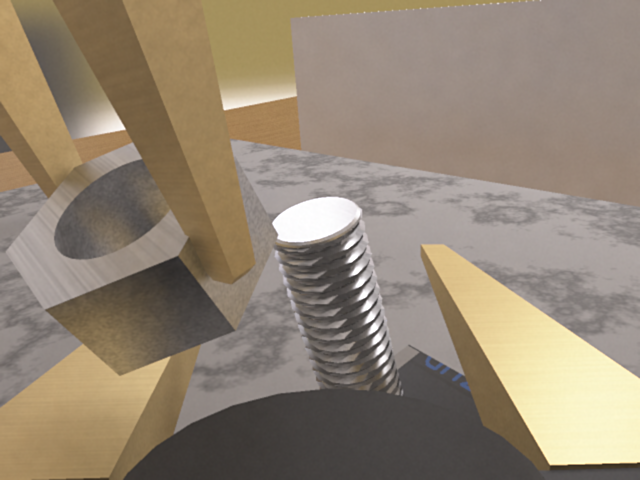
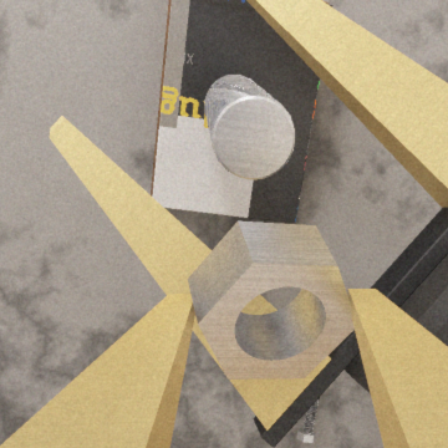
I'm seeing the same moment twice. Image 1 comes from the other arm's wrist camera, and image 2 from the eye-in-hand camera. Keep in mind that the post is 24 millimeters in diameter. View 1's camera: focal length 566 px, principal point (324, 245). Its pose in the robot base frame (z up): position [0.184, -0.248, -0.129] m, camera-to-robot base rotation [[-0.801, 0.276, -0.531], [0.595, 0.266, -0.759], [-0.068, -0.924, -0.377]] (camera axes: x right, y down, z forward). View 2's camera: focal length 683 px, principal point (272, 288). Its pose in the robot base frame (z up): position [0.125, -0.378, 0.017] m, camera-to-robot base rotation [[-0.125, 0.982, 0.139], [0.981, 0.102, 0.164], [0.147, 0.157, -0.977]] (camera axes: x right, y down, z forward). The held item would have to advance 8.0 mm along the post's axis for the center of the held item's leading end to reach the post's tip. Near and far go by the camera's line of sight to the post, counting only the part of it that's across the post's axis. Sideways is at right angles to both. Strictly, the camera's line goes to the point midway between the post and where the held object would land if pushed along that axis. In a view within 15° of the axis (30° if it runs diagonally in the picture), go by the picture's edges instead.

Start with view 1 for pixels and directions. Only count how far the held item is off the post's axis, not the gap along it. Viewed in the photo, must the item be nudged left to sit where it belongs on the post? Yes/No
No
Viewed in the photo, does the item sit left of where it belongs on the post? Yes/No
Yes
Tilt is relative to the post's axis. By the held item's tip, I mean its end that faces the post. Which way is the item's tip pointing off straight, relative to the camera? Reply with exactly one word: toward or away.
away
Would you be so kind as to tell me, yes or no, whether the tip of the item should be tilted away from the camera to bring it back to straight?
No
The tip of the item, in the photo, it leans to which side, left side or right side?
right
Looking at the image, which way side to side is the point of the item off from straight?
Right
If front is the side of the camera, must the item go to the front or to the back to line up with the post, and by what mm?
To the back, 21.6 mm.
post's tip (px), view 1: (313, 218)
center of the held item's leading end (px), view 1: (176, 277)
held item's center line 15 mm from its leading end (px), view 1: (135, 225)
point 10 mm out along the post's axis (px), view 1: (303, 181)
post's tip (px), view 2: (254, 139)
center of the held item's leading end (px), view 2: (263, 280)
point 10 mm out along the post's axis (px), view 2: (257, 145)
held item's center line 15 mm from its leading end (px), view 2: (276, 312)
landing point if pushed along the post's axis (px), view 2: (261, 271)
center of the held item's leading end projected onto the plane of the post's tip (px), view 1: (190, 309)
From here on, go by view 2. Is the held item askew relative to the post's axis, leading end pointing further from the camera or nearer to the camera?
nearer
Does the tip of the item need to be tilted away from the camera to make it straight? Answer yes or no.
yes
